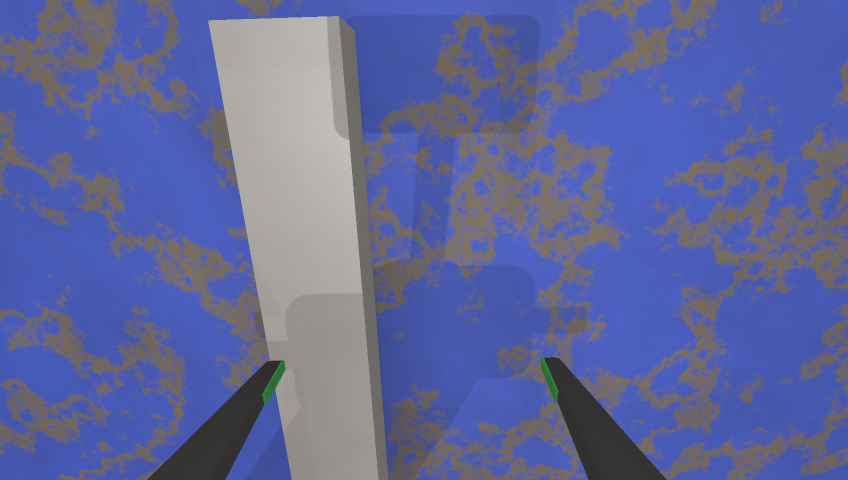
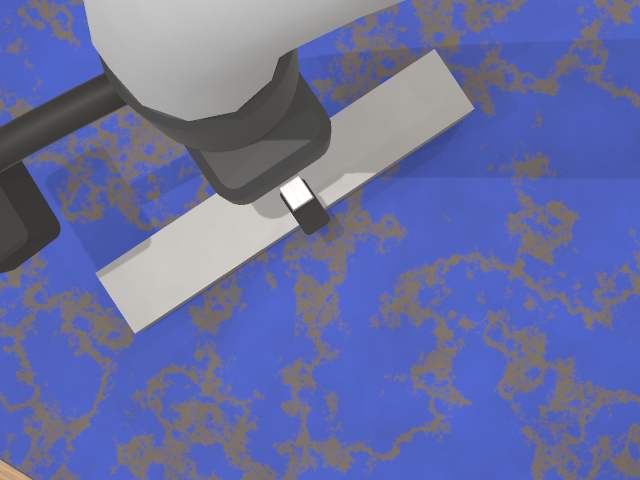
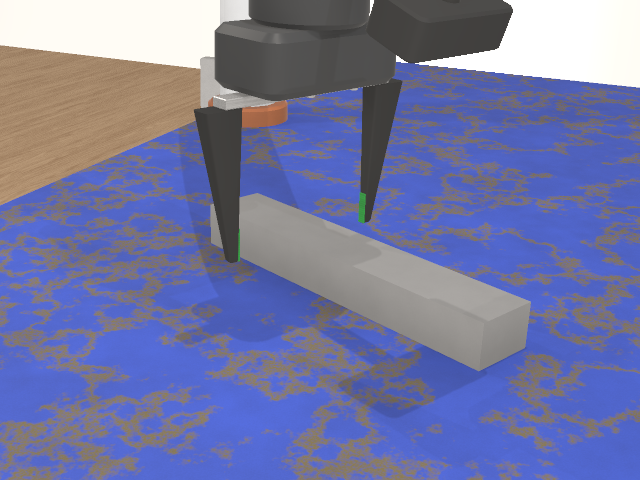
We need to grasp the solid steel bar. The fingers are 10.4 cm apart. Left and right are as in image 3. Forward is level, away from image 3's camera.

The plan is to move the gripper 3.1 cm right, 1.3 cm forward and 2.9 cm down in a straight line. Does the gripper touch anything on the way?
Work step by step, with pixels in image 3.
Path of the gripper's tip: (302, 240) to (349, 275)
Height above the table: 4.5 cm to 1.7 cm
Nothing is in the way.
Answer: No
